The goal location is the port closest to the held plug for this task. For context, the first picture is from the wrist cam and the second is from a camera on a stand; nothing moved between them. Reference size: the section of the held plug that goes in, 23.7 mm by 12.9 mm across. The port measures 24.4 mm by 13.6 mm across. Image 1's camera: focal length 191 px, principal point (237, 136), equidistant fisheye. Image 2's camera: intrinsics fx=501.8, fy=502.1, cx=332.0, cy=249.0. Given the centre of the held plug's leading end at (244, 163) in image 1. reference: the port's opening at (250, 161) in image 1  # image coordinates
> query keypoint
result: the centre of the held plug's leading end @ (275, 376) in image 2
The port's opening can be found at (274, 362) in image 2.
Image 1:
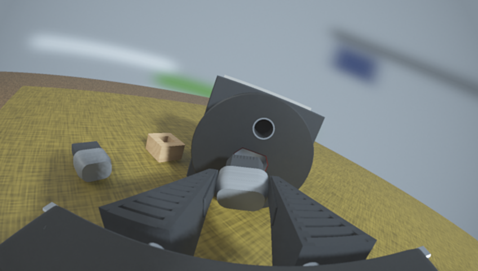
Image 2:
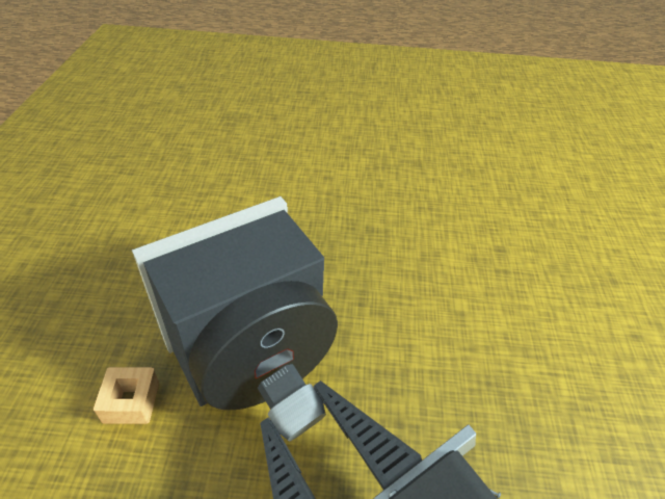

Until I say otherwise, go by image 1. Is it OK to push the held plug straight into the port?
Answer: No. Swing the held plug's tail end 11° toward the camera, pivoting on its leading end. Turn it 14° clockwise, as seen from its tail end. Shift the held plug 3.7 mm right and 1.1 mm away from the camera. Then slide it straight in.
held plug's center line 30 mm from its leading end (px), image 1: (241, 195)
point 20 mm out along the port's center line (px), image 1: (249, 173)
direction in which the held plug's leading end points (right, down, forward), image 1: [0.10, -0.43, 0.90]
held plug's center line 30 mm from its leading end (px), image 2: (303, 421)
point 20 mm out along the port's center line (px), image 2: (291, 388)
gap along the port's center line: 8.4 mm
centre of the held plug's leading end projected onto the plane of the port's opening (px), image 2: (268, 365)
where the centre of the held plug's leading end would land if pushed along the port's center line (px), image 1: (245, 159)

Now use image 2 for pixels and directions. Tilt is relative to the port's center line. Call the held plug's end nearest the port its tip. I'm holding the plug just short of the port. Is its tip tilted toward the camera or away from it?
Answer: Toward the camera.

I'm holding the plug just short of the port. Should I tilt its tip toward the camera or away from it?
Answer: Away from the camera.
